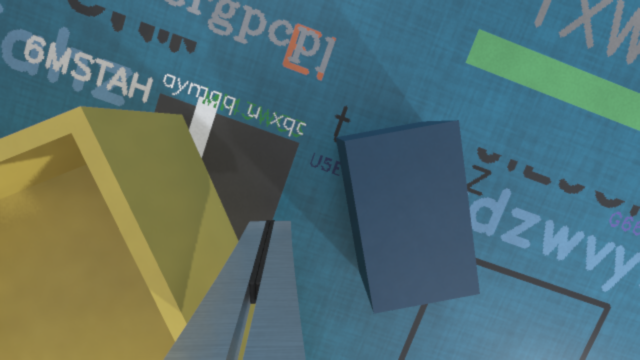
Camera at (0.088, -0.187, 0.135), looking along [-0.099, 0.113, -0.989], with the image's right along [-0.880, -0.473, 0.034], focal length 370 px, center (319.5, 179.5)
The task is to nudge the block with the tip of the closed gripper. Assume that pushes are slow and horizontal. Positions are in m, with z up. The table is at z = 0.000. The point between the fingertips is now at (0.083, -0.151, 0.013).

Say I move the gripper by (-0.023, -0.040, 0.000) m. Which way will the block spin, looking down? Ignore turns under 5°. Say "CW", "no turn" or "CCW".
CW
